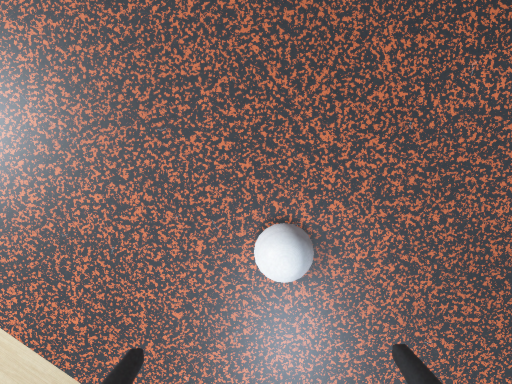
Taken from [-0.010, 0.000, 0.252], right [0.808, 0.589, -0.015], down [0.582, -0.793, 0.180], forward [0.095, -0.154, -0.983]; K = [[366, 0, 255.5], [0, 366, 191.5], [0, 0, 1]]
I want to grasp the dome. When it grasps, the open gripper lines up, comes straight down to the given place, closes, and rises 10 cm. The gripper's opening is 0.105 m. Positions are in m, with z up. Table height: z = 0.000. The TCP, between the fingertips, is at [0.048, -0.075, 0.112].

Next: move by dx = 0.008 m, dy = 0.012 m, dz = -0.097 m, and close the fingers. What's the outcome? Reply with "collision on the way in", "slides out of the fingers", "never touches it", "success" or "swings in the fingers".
slides out of the fingers

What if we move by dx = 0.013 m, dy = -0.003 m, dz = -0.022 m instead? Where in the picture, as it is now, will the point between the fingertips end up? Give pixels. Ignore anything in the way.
[283, 344]

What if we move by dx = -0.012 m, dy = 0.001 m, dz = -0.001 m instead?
[245, 334]

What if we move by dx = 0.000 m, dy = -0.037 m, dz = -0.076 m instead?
[230, 322]

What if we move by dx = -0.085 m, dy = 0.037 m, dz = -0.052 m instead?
[177, 154]

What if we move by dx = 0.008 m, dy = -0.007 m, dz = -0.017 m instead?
[271, 351]

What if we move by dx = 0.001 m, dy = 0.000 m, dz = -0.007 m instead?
[269, 345]
